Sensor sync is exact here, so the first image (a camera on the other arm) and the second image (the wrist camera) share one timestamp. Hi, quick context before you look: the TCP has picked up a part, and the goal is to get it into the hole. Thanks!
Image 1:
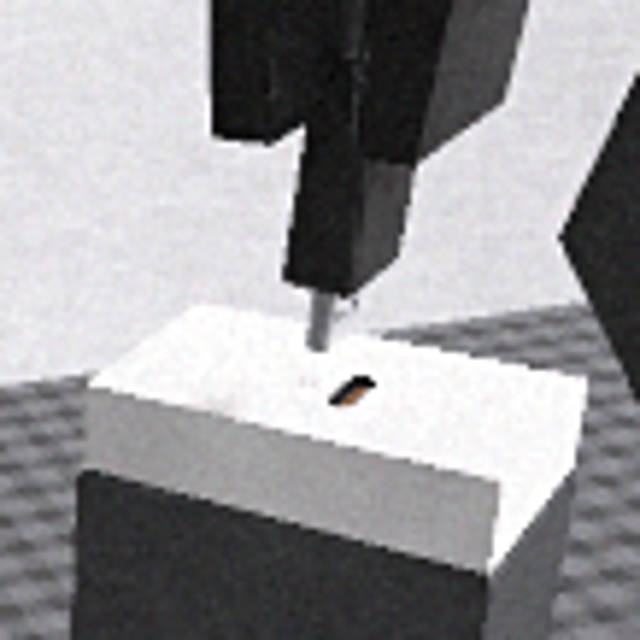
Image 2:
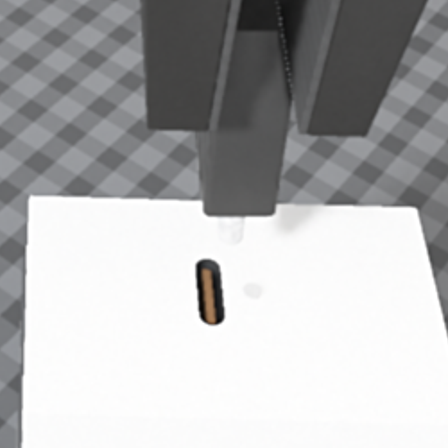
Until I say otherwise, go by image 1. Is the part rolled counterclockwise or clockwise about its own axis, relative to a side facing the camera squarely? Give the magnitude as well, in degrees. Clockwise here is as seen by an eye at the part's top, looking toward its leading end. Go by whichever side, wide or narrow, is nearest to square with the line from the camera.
Can't tell exactly from this view: probably between 26° clockwise and 5° counterclockwise. A closer look or another angle would help.
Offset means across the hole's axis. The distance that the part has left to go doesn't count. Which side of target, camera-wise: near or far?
Near.
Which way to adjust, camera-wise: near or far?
Far.
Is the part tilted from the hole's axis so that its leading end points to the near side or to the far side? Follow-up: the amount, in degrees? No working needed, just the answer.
1° to the far side
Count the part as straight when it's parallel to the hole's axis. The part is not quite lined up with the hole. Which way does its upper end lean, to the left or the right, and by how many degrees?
To the right, 4°
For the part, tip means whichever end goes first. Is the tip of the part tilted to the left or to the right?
The tip is tilted to the left.
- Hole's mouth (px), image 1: (351, 391)
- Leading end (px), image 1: (328, 338)
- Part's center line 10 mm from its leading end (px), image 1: (345, 242)
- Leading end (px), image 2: (228, 214)
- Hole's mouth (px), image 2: (209, 291)
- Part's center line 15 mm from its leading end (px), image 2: (239, 108)
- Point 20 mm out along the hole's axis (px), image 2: (237, 157)
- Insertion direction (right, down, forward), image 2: [-0.04, 0.69, 0.72]
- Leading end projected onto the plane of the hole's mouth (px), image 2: (219, 257)
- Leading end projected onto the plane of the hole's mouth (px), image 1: (322, 403)
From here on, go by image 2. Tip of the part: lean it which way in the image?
Left
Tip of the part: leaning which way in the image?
Right
